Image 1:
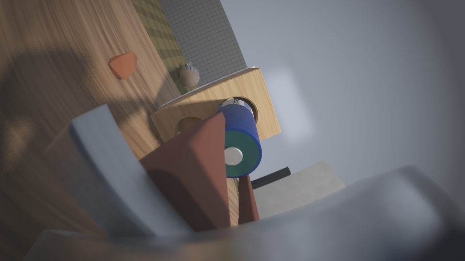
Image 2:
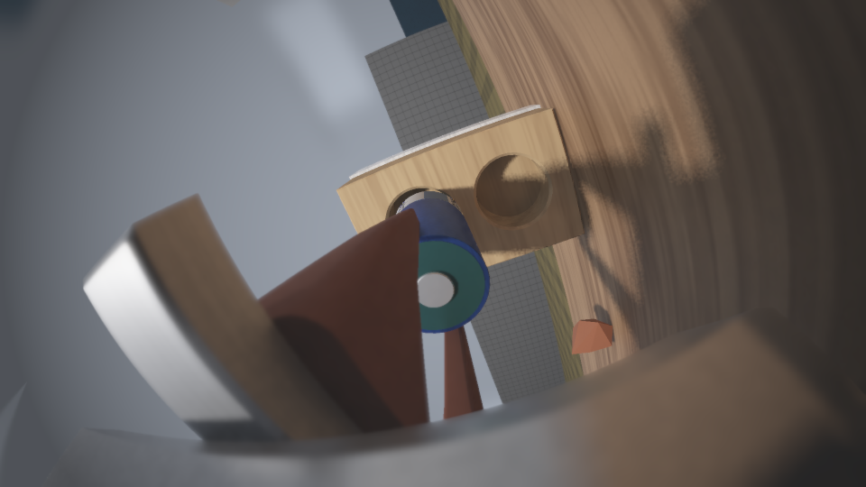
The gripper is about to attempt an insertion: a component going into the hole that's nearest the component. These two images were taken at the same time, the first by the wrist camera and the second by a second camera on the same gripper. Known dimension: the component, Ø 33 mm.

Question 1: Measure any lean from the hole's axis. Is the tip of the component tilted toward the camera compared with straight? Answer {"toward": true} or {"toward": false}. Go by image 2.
{"toward": false}
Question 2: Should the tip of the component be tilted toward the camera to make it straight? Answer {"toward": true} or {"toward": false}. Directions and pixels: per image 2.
{"toward": true}
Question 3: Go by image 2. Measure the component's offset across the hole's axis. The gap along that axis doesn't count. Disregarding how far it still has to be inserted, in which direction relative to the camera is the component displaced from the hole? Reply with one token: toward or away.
toward
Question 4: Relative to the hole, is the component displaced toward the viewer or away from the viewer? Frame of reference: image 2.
Toward the viewer
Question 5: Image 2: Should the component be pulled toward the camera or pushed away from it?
pushed
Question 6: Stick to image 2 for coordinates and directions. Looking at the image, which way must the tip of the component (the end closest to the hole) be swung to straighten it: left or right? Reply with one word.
right
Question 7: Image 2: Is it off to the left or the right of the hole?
right
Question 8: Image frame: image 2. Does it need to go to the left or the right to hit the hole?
left
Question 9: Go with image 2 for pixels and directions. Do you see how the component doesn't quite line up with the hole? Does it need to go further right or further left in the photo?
It needs to go further left.
